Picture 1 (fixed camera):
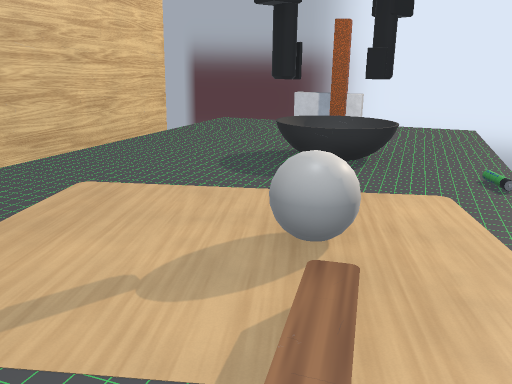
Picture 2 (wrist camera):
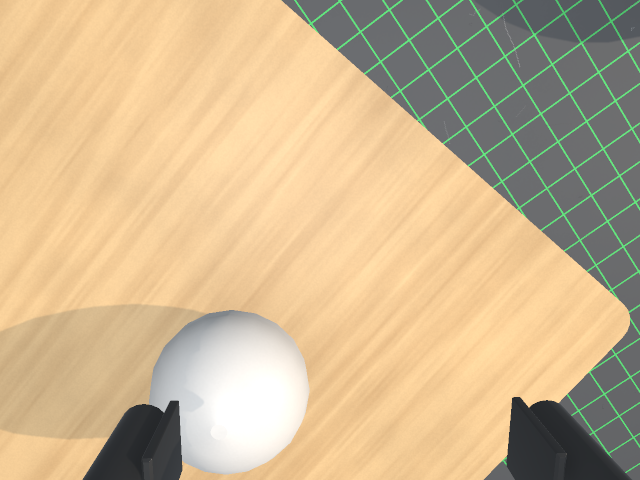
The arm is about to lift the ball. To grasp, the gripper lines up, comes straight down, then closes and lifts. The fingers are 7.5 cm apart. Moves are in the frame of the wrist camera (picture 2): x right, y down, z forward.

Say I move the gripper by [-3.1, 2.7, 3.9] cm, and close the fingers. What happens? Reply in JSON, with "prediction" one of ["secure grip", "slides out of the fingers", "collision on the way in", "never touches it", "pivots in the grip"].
{"prediction": "never touches it"}
